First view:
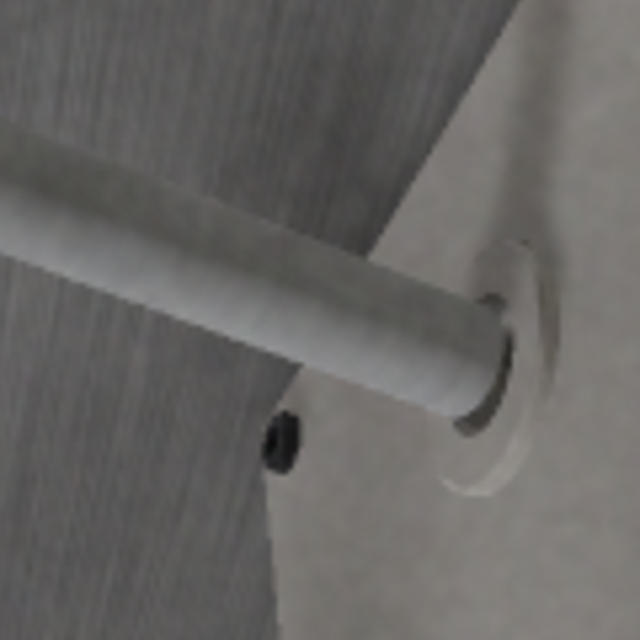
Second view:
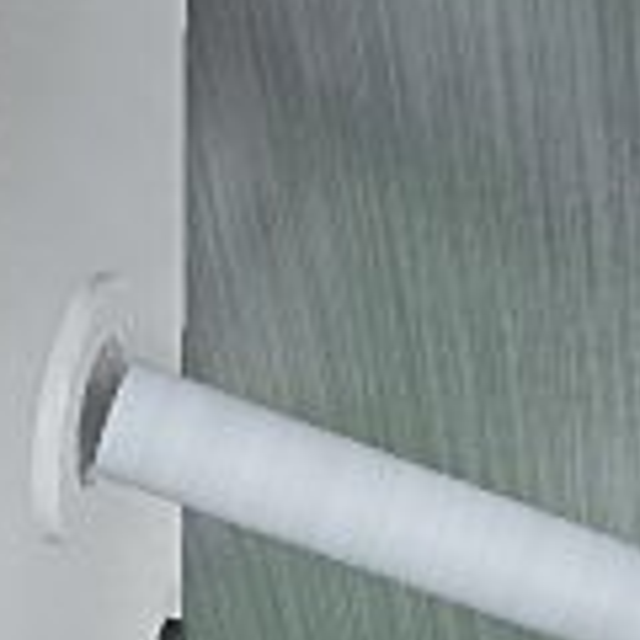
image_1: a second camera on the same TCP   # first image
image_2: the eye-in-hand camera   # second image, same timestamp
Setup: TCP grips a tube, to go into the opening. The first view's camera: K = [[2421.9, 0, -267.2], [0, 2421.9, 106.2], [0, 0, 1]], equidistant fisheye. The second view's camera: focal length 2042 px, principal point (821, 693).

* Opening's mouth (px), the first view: (480, 365)
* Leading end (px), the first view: (468, 362)
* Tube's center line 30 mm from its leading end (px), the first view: (105, 224)
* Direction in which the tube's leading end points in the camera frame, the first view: [0.91, 0.34, 0.24]
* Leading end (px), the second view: (115, 416)
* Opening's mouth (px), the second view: (100, 413)
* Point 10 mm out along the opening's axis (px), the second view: (250, 444)
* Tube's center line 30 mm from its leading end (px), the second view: (537, 570)
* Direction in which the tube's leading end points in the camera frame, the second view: [-0.91, -0.33, -0.25]
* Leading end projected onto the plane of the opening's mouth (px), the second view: (101, 413)
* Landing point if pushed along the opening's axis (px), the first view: (480, 364)
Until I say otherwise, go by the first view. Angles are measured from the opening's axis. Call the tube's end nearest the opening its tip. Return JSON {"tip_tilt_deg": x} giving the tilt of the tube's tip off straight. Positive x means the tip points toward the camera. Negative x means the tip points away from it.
{"tip_tilt_deg": -8}
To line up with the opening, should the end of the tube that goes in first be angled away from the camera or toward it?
toward
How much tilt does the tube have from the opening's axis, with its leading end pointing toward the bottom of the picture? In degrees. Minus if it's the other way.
8
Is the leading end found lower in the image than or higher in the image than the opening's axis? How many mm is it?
0.0 mm
